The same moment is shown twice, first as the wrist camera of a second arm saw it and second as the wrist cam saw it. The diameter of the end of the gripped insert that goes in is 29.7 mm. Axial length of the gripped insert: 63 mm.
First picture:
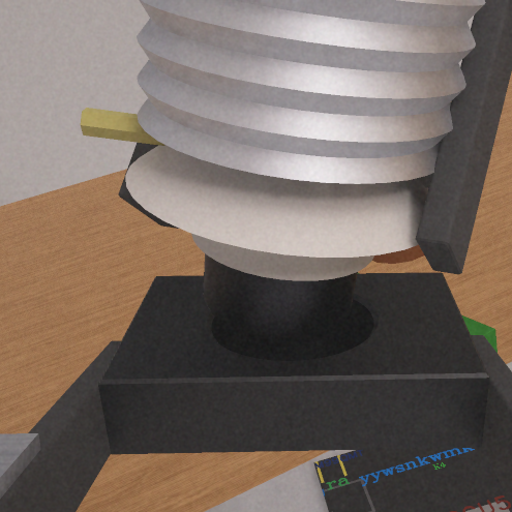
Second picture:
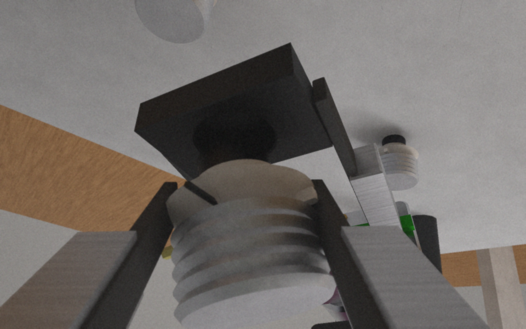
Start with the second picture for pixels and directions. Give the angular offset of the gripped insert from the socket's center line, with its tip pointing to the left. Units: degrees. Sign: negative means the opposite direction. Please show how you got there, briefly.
Tip at [232, 155]
50 mm back along its center line: [252, 272]
If it were straight, that would be at [229, 274]
The difference has a component of 22.8 px to the right
At about 2.9 px/mm, that's 22.8 / 2.9 = 7.9 mm
Its back end leans asin(7.9 / 50) = 9° that way, so its tip points to the left
Answer: 9
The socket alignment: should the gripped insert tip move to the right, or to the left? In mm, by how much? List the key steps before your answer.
Tip at [232, 155], socket at [235, 140]
Gap along the axis ≈ 4.9 mm
Pushed straight in, it lands at [232, 146]
Its miss has a component of 2.5 px to the left
Scale that way ≈ 2.36 px/mm
Offset = 2.5 / 2.36 = 1.1 mm
Answer: right, 1.1 mm
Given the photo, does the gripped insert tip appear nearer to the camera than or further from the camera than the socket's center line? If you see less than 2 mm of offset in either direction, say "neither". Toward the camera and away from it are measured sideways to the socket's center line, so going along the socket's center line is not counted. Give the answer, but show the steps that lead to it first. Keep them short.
The second picture: tip at [232, 155], socket at [235, 140]
The first picture: tip at [277, 302], socket at [293, 317]
Let g be the gap along the axis, d the offset away from the second picture's camera, and s the offset to the right in the second picture
s ≈ -1.1 mm
In the second picture it looks 6.3 mm out along the axis: 0.79 g + 0.61 d = 6.3
In the first picture it looks 3.2 mm out along the axis: 0.89 g - 0.38 d - 0.24 s = 3.2
Solving: g = 5.0 mm, d = 3.9 mm
Answer: further
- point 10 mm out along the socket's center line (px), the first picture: [291, 273]
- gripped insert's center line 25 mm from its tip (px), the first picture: [290, 184]
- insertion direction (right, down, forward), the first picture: [0.00, 0.90, 0.44]
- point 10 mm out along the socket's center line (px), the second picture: [235, 160]
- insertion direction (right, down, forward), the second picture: [-0.03, -0.83, 0.56]
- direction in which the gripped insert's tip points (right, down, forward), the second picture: [-0.18, -0.82, 0.54]
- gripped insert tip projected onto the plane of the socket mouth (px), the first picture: [278, 324]
